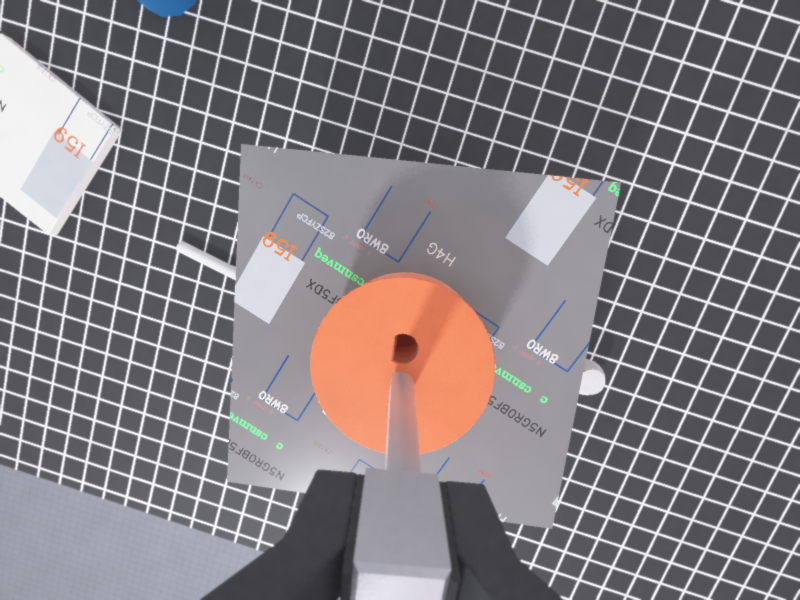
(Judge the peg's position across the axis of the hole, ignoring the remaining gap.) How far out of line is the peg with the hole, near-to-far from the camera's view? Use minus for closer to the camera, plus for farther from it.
+13.3 mm
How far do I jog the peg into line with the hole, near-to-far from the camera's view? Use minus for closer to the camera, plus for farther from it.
-13.3 mm
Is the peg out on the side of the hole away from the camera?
Yes
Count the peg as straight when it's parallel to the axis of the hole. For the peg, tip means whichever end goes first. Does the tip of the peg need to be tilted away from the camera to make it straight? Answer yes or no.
yes
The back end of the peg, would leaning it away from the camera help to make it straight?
No
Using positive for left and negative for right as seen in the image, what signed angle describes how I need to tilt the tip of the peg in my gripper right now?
-4°
